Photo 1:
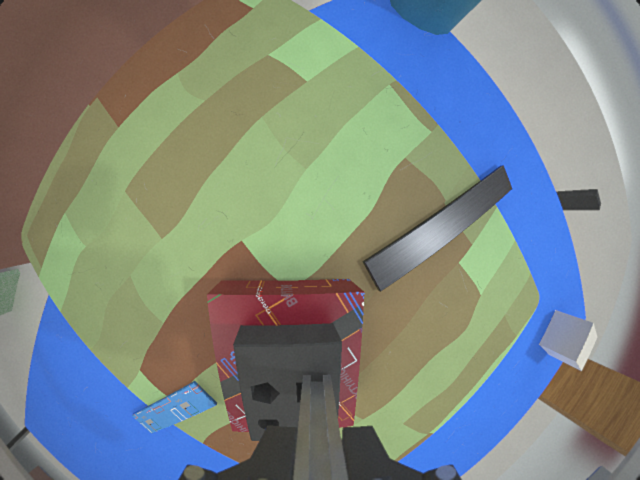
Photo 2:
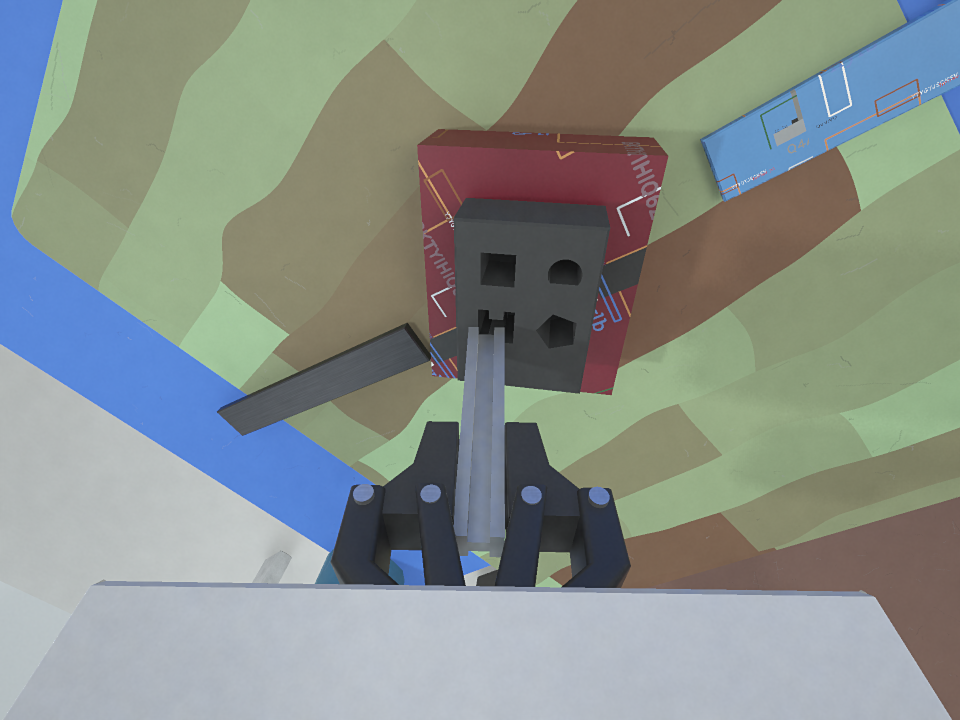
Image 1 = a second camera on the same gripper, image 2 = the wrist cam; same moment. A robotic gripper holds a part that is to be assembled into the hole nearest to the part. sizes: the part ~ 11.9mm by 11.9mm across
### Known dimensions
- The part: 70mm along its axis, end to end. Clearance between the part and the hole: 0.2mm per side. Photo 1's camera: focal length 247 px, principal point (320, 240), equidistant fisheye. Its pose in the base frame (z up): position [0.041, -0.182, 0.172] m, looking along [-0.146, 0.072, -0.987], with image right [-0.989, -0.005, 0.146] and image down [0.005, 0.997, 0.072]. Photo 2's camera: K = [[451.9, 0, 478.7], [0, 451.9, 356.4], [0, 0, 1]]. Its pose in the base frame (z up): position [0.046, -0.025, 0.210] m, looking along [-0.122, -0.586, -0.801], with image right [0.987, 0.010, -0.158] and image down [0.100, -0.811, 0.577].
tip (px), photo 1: (317, 386)
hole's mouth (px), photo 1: (310, 392)
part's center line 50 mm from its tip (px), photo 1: (319, 465)
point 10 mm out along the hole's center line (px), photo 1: (312, 405)
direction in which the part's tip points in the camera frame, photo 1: [-0.02, 0.10, 0.99]
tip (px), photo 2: (486, 340)
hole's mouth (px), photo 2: (495, 326)
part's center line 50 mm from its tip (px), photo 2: (481, 469)
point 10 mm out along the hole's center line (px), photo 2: (491, 343)
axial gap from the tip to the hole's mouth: 1.9 mm
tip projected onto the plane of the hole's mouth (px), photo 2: (487, 337)
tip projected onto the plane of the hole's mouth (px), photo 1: (316, 384)
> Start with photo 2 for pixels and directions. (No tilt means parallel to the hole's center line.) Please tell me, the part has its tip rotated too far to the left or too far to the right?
Too far to the left.
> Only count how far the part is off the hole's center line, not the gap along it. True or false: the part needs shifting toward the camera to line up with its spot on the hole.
True
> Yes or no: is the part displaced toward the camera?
No
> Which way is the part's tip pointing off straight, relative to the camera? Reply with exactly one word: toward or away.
toward
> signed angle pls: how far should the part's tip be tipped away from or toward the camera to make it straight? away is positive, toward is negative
+9°
